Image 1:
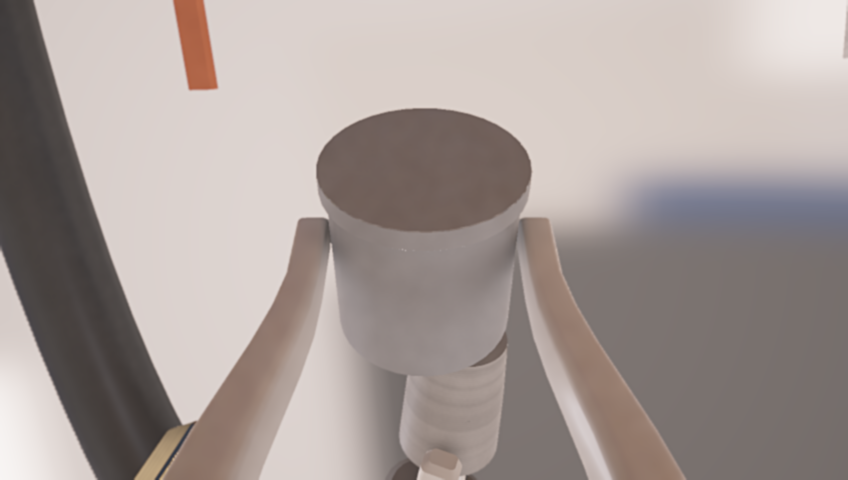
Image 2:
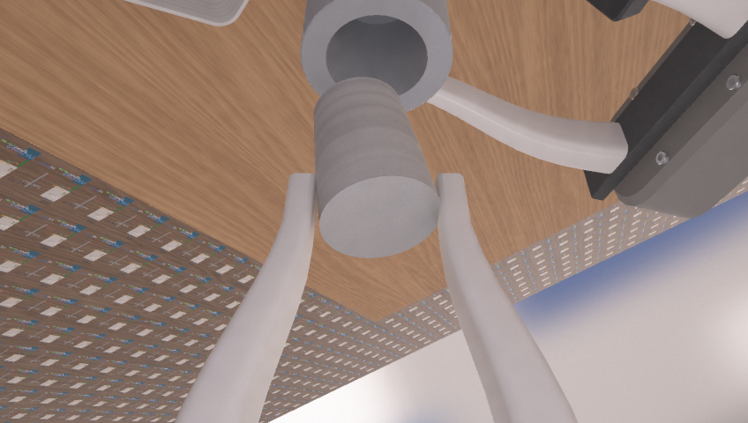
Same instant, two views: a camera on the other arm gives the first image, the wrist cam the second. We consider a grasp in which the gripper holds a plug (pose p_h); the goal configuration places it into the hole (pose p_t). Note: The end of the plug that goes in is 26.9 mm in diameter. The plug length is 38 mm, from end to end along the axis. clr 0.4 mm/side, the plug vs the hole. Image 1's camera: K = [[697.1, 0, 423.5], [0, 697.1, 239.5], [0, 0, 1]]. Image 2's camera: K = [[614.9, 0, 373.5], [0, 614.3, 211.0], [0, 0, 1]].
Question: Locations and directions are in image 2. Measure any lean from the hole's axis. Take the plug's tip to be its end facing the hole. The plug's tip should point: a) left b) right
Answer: b
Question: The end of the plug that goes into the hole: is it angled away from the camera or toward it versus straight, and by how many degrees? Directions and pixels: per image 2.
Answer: Away from the camera, 2°
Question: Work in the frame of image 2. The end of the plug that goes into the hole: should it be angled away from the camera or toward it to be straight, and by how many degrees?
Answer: Toward the camera, 2°
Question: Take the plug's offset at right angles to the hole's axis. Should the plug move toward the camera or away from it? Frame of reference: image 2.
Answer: toward
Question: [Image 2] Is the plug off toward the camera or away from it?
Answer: away
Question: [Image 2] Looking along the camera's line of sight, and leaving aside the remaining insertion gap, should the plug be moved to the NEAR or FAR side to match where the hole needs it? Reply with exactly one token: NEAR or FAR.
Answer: NEAR
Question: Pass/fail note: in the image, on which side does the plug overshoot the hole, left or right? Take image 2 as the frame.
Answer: Left
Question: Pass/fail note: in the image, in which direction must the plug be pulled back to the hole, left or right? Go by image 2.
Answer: Right
